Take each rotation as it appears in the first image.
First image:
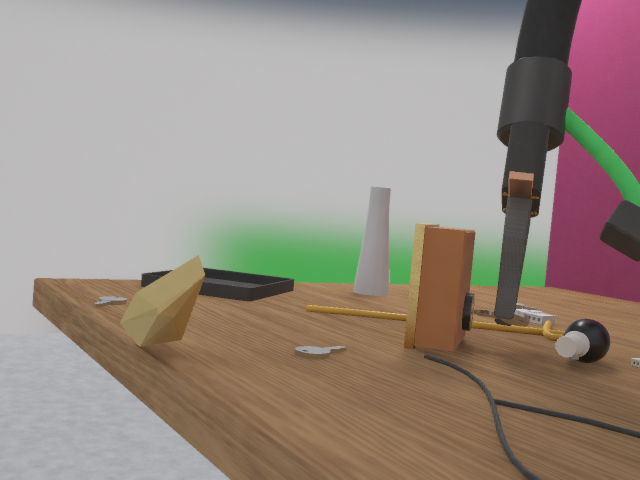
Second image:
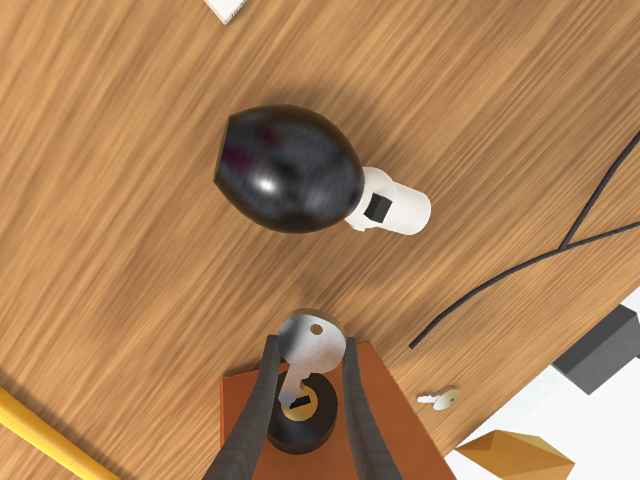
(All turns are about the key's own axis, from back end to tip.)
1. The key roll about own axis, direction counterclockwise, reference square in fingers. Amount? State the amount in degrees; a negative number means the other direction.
-10
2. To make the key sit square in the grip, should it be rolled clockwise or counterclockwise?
Counterclockwise
